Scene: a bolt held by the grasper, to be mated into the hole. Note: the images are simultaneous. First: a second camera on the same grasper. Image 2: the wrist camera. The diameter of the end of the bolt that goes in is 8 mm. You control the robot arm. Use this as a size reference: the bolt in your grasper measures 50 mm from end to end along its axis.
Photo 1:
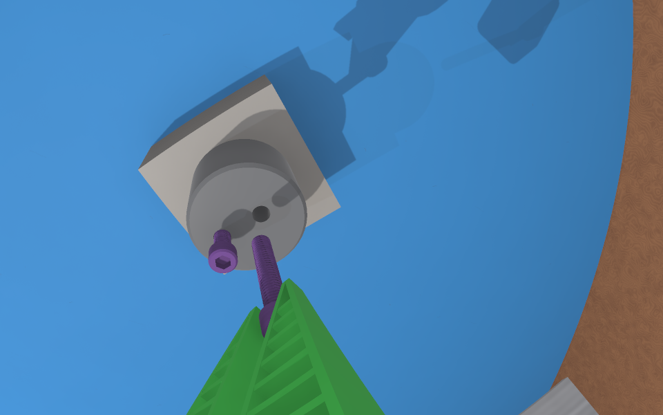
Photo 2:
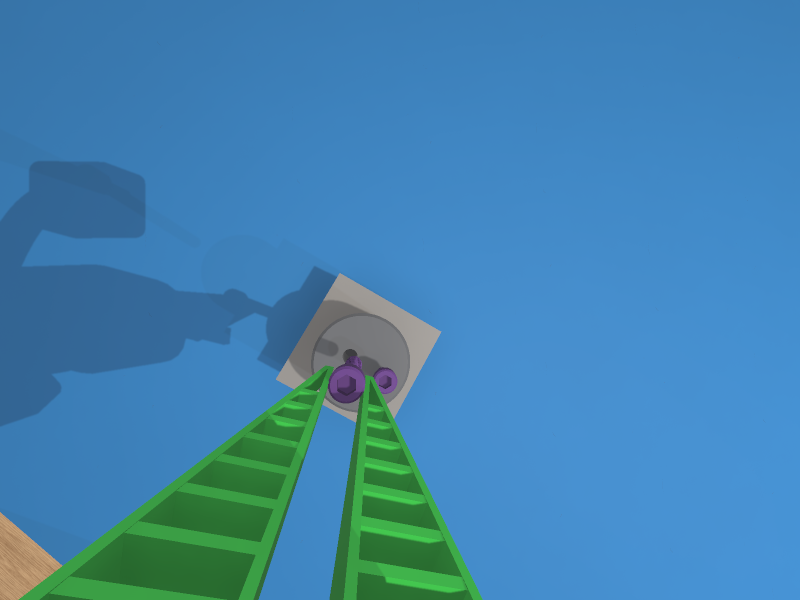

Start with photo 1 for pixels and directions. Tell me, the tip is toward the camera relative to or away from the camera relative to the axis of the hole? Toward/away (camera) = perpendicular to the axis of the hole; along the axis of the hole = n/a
away

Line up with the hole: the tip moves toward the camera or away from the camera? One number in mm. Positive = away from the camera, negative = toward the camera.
-1.4

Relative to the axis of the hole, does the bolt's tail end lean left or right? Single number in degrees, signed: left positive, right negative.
-1
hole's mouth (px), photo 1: (261, 214)
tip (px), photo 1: (260, 242)
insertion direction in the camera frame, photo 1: [-0.27, -0.46, 0.85]
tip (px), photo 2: (353, 363)
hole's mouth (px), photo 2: (350, 356)
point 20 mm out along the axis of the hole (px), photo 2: (348, 361)
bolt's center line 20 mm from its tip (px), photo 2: (351, 370)
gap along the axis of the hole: 20.8 mm
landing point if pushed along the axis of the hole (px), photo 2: (354, 358)
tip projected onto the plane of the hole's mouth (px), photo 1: (256, 217)
